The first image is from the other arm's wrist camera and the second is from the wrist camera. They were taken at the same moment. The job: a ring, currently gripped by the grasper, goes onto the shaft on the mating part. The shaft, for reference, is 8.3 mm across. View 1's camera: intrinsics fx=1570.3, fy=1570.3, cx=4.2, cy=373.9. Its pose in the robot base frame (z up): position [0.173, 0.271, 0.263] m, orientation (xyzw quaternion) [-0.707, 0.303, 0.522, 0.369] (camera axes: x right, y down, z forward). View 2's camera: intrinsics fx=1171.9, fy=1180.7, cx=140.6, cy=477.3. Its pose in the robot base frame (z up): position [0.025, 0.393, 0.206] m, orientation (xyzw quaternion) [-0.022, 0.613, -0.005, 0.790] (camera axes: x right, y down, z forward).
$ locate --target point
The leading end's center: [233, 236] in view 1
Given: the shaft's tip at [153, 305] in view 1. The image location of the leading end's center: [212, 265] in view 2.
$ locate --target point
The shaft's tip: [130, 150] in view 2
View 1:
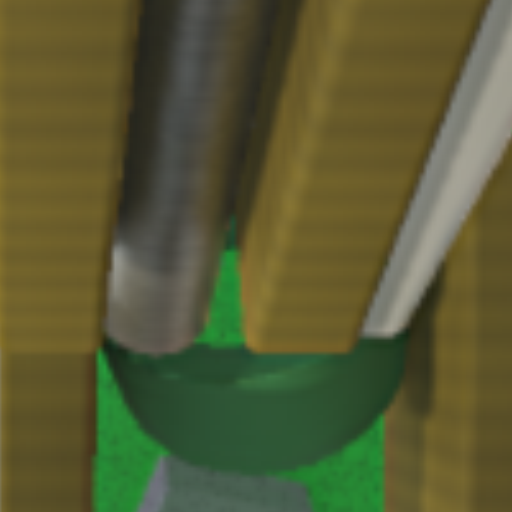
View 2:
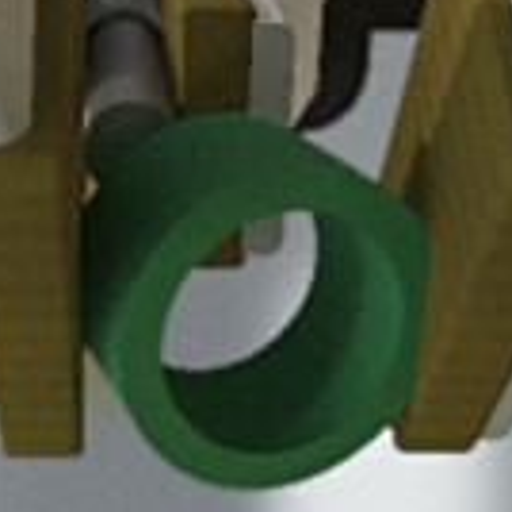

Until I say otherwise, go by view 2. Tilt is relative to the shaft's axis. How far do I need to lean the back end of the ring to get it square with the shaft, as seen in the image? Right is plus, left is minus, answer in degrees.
-14°
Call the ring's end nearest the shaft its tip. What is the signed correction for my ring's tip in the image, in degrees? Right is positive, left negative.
14°
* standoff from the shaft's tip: 4.1 mm
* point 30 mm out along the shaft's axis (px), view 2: [139, 274]
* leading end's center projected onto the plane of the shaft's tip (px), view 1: [240, 205]
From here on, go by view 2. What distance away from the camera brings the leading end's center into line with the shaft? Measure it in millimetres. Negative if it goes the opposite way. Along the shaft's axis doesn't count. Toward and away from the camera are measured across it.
-9.8
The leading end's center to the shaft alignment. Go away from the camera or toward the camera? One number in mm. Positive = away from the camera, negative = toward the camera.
-9.8
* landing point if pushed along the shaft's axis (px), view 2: [208, 249]
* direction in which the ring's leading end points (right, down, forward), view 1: [-0.25, -0.47, -0.85]
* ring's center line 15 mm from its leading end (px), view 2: [278, 332]
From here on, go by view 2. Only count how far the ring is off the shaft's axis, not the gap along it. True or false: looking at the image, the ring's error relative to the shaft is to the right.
True
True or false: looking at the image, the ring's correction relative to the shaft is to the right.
False
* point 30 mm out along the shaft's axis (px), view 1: [125, 481]
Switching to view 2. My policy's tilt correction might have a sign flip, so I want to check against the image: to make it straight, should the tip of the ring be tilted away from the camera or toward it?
The tip should be tilted away from the camera.
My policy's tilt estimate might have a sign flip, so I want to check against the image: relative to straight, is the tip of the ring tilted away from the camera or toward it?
The tip is tilted toward the camera.
